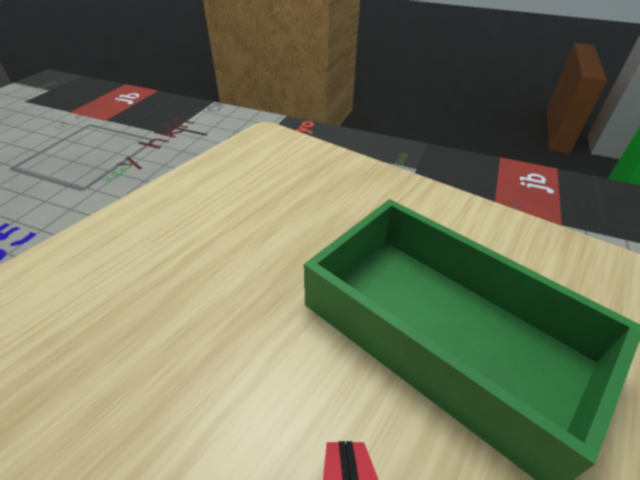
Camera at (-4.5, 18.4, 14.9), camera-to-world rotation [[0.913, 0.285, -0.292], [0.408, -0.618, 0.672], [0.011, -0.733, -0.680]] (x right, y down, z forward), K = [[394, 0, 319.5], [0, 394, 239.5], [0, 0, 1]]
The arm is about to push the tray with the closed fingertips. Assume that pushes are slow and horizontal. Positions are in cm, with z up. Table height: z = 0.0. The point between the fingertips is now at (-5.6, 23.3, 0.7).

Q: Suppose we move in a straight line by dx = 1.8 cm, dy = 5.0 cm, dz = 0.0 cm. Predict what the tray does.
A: It slides along with almost no turn.

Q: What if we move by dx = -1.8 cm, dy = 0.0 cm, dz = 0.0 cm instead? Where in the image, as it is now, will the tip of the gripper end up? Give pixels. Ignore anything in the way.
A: (298, 427)

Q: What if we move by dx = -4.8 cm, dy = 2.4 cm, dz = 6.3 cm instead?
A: (236, 227)

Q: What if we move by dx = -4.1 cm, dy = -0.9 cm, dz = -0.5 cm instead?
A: (228, 428)

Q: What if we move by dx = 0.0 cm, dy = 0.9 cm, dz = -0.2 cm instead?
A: (354, 426)
